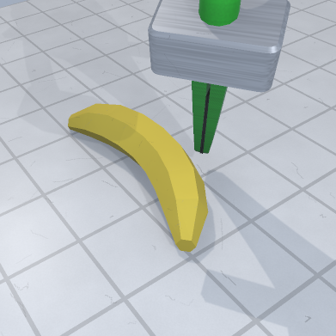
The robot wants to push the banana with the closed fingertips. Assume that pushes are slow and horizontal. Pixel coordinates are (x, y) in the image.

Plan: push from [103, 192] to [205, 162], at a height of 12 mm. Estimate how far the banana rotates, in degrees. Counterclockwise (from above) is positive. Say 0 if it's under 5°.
41
